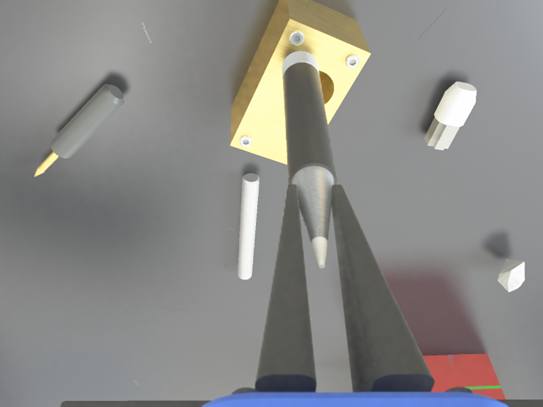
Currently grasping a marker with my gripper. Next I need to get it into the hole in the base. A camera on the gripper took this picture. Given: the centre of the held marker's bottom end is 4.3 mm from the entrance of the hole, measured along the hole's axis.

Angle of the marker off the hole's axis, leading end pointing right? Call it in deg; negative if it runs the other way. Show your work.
Leading end at [299, 66]
50 mm back along its center line: [307, 139]
If it were straight, that would be at [312, 139]
The difference has a component of 4.5 px left
At about 3.12 px/mm, that's 4.5 / 3.12 = 1.4 mm
Its rear end leans asin(1.4 / 50) = 2° that way, so its leading end points right
Final answer: +2

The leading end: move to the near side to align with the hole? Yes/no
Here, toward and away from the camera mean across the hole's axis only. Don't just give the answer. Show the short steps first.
Leading end at [299, 66], hole at [312, 89]
Gap along the axis ≈ 4.3 mm
Pushed straight in, it lands at [298, 61]
Its miss has a component of 30.4 px to the near side
Scale that way ≈ 2.2 px/mm
Offset = 30.4 / 2.2 = 13.8 mm
Final answer: No

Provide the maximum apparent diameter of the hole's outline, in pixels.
44

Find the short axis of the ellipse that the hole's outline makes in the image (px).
38

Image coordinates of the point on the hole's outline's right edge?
[334, 85]

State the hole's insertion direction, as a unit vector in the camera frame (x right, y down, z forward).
[-0.04, -0.67, 0.74]

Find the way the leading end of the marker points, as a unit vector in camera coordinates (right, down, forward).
[-0.01, -0.67, 0.74]

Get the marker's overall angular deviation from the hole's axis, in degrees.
2
